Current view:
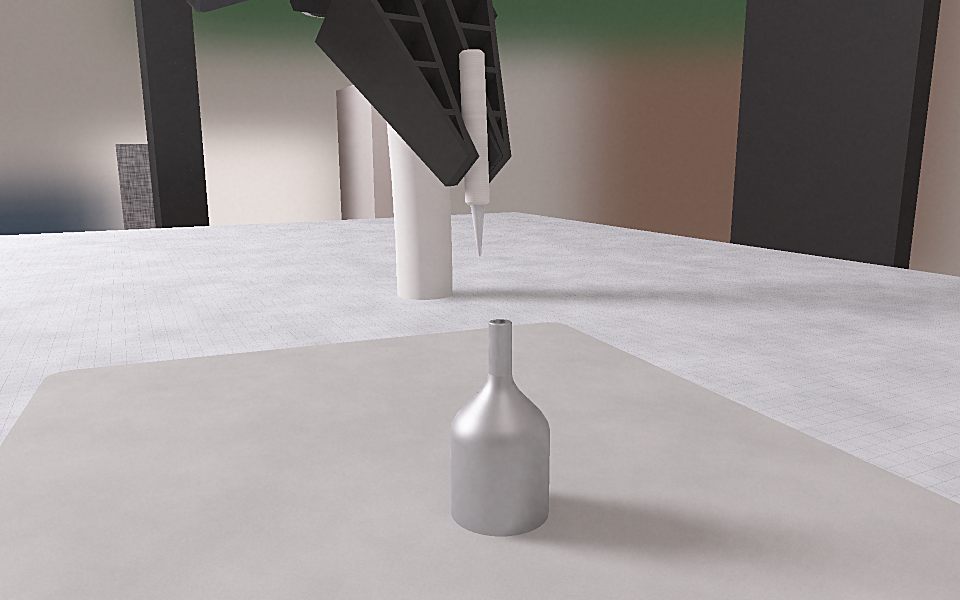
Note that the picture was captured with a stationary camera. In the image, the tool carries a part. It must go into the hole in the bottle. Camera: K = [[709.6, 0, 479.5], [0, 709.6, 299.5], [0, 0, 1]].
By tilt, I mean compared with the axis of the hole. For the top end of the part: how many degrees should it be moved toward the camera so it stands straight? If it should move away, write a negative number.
+3°
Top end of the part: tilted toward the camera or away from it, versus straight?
Away
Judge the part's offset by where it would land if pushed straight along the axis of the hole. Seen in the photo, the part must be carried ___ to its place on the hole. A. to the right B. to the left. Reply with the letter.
A
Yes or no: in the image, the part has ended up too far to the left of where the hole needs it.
Yes
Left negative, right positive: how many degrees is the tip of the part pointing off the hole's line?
2°
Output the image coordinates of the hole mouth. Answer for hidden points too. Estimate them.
[500, 321]
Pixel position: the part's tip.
[479, 256]
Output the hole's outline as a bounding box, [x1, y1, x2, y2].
[492, 319, 507, 323]
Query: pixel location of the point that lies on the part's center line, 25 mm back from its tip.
[477, 191]
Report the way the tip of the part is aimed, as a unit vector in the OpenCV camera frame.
[0.04, 0.99, 0.15]
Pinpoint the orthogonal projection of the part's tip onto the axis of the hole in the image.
[500, 257]
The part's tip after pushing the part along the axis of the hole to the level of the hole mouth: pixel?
[479, 320]
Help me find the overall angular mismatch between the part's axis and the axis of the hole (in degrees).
4°
